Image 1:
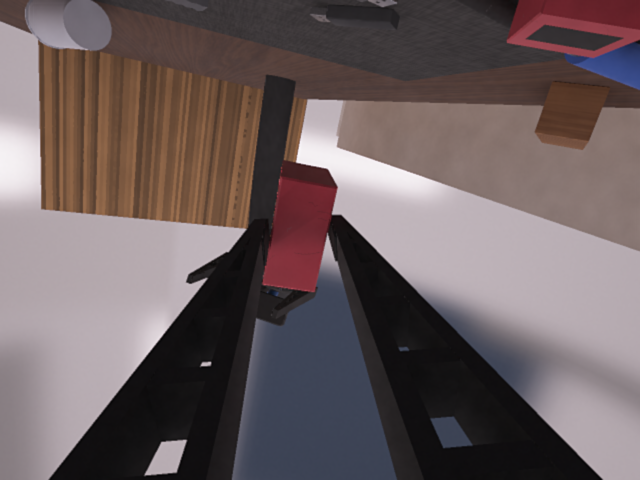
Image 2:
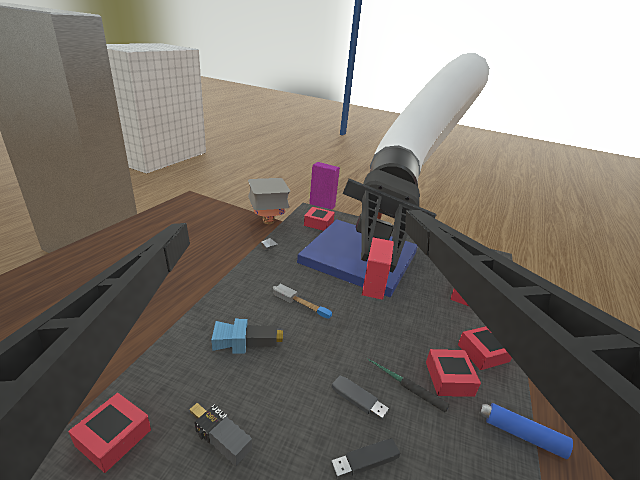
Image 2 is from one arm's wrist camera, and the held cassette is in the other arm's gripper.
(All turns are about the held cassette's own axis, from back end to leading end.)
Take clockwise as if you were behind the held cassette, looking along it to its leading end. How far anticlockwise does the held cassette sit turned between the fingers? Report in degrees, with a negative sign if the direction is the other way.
-13.7
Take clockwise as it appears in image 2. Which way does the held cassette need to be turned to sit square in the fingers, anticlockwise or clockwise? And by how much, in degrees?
13.7 degrees clockwise
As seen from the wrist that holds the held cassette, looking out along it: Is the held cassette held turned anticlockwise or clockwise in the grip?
clockwise
